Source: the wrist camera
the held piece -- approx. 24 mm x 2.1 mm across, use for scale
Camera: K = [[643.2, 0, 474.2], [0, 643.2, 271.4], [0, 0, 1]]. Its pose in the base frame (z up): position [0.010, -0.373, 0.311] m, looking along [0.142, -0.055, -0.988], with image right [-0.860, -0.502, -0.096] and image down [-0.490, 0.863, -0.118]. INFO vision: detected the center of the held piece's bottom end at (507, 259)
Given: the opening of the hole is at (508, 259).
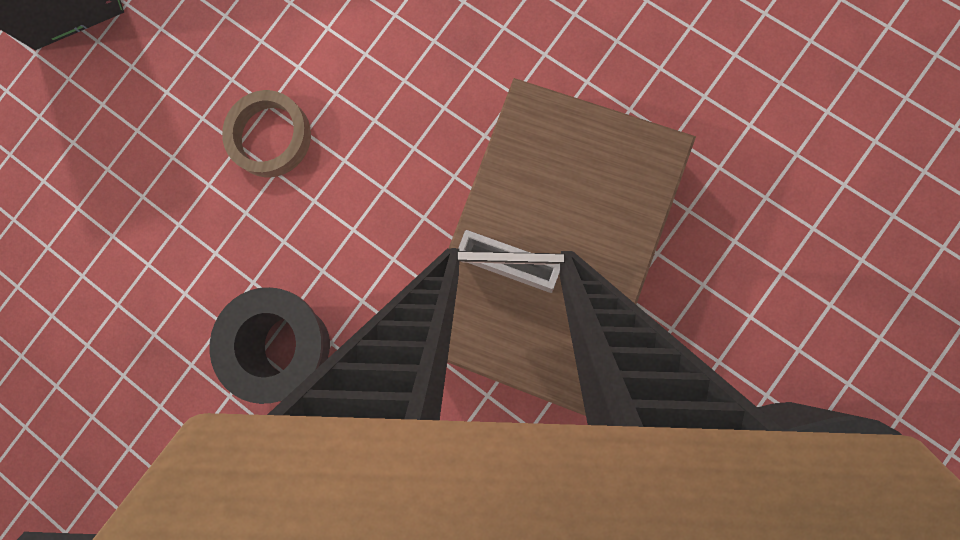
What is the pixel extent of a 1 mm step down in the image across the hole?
3.5
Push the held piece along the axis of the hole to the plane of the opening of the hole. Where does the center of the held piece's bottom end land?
(509, 264)
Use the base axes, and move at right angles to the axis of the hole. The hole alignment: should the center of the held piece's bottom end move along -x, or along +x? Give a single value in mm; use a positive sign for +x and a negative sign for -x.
+0.8
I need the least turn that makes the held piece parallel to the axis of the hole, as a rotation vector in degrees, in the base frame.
[4, 7, 0]
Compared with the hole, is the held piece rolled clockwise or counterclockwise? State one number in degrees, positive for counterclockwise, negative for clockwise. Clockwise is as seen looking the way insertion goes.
+19
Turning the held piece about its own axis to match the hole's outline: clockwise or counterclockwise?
Clockwise
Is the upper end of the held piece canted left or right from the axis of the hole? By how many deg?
4 degrees right
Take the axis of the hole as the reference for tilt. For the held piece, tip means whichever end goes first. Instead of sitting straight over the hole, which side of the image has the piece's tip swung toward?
Left
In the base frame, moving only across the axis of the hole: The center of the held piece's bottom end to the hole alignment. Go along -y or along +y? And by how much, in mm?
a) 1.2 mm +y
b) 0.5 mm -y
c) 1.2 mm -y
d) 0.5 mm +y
c
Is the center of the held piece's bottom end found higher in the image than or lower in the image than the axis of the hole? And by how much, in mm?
1.4 mm lower
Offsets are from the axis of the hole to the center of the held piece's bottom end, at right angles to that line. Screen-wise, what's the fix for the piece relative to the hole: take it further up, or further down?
Take it further up on the screen.
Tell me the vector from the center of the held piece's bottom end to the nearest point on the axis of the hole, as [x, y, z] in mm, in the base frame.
[0.8, -1.2, 0.0]
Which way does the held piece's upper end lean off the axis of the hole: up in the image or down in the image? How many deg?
7 degrees down
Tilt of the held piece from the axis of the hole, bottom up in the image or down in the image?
Up
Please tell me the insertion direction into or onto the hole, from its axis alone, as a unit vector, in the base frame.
[0.00, 0.00, -1.00]
